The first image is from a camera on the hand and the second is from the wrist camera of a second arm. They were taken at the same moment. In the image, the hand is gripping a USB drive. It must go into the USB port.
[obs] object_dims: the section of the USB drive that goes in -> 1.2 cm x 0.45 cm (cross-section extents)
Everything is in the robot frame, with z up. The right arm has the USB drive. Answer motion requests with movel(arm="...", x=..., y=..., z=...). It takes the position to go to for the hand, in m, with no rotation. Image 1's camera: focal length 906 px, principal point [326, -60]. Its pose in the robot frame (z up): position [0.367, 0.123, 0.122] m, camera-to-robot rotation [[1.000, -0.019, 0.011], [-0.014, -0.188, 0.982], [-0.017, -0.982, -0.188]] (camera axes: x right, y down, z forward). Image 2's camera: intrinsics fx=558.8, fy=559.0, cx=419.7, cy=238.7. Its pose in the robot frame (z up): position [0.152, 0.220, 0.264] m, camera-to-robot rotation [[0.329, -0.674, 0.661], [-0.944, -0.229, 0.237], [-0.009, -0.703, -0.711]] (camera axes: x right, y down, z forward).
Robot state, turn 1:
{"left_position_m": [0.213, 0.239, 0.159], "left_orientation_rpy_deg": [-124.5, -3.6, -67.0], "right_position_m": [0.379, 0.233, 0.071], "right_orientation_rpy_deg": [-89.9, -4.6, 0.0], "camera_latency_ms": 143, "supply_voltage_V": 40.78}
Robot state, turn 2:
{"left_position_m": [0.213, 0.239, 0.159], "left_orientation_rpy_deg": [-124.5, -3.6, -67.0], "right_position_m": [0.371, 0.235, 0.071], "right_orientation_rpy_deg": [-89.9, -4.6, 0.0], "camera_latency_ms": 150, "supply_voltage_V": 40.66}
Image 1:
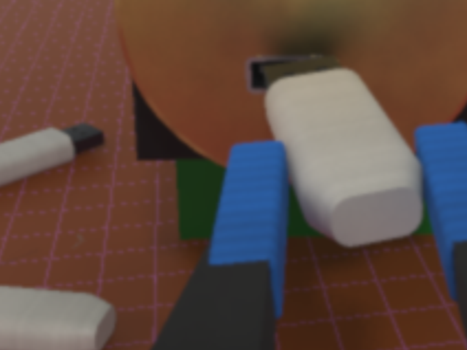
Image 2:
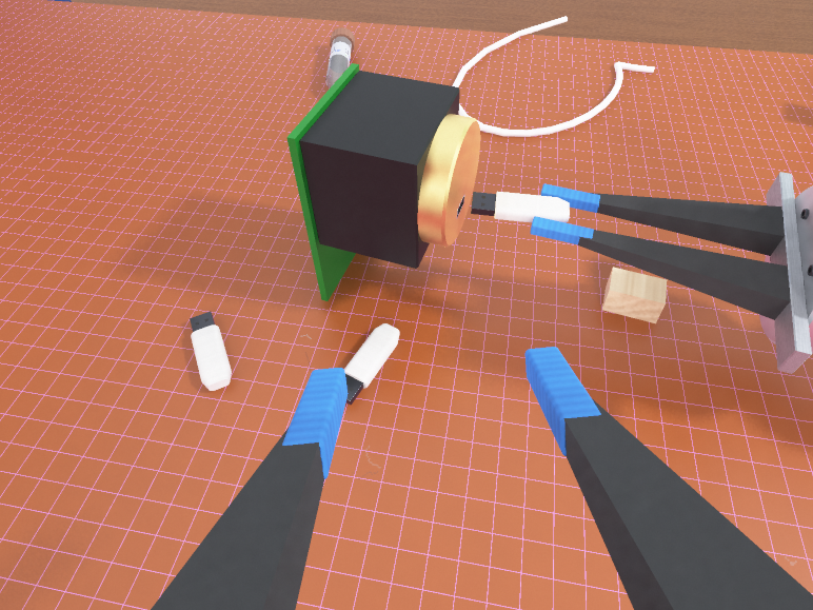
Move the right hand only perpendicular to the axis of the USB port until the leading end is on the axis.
movel(arm="right", x=0.369, y=0.235, z=0.069)
